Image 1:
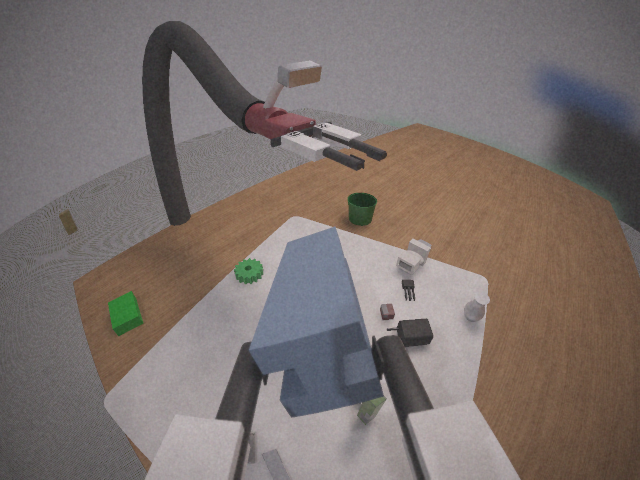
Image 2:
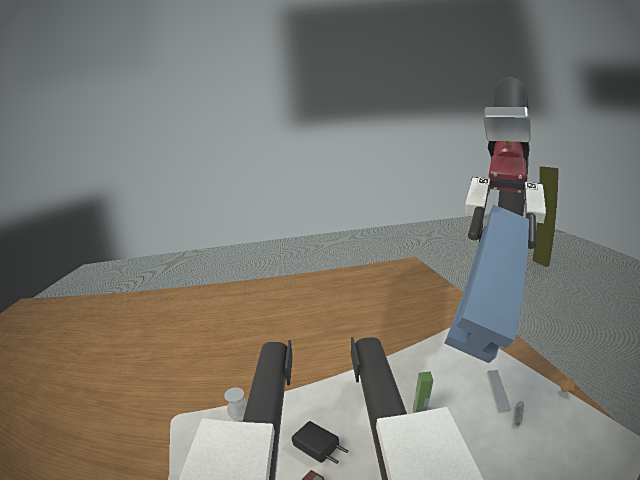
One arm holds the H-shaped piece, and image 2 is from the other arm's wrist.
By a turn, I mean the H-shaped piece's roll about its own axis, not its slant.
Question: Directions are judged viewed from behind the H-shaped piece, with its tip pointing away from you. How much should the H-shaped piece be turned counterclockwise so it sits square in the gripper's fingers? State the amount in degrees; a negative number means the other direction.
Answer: -17
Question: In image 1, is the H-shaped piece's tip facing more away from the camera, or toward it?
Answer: Away
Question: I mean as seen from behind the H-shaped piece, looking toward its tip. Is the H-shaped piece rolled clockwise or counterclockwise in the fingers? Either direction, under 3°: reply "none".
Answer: Counterclockwise
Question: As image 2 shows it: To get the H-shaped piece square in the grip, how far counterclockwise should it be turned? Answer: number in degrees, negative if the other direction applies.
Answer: 17
